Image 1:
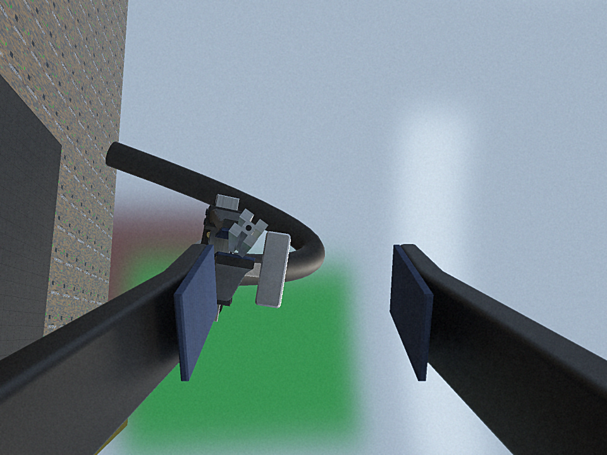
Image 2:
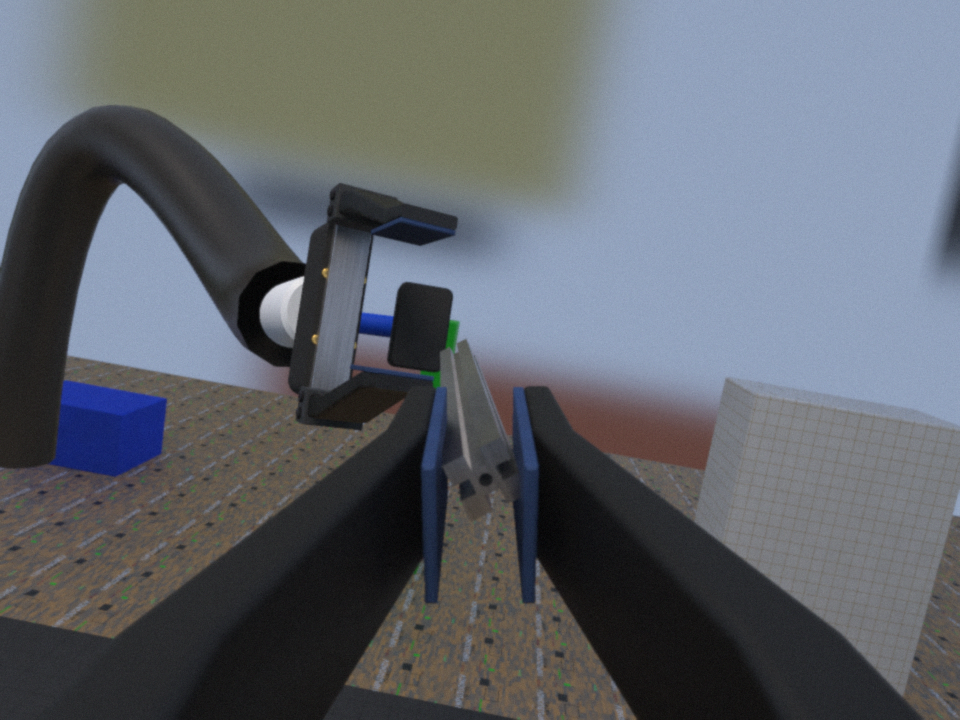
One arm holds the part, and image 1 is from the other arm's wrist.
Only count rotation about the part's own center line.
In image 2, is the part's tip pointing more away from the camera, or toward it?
Away
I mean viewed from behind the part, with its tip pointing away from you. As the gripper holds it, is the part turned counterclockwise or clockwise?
Counterclockwise
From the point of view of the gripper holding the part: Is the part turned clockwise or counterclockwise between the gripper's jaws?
Counterclockwise
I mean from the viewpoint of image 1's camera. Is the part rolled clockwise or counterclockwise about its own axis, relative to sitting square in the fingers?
Clockwise
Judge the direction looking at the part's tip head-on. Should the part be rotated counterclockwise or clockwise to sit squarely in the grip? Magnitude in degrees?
Counterclockwise, 26°
